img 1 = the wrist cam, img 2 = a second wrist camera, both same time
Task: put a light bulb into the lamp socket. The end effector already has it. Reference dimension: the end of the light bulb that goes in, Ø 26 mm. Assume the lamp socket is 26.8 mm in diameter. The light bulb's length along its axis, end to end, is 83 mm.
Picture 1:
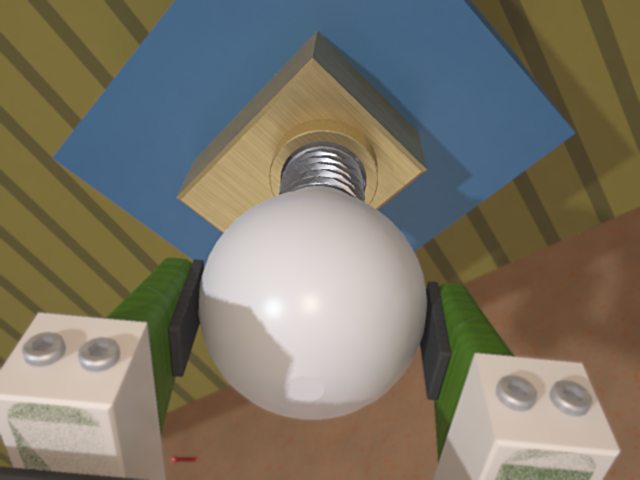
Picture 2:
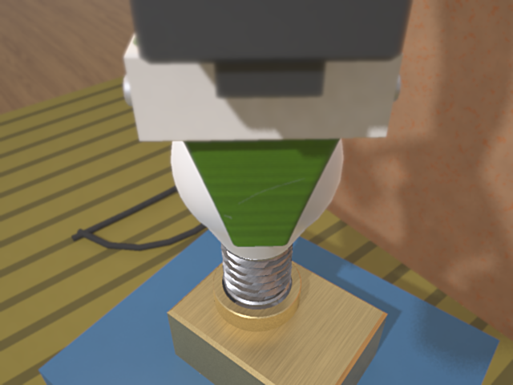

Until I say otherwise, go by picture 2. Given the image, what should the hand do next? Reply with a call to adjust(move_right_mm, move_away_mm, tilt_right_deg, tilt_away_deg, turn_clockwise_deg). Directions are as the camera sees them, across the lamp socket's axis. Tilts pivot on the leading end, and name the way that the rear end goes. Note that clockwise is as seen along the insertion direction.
adjust(0.0, 0.0, 0, 0, 0)
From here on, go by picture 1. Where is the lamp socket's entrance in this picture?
[323, 181]
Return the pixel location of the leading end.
[323, 181]
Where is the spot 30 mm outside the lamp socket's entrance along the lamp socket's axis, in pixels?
[318, 235]
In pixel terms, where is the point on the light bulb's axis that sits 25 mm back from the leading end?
[319, 225]
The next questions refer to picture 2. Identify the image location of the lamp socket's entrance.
[257, 280]
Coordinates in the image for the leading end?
[257, 280]
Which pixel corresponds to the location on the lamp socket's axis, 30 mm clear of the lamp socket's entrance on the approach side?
[257, 223]
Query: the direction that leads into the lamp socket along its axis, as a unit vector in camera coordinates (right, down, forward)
[0.00, 0.77, 0.64]
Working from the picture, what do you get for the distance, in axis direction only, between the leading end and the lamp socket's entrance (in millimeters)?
0
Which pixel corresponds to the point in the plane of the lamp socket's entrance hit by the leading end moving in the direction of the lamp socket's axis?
[257, 280]
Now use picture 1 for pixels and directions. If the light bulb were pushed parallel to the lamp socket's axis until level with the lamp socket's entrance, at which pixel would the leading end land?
[323, 181]
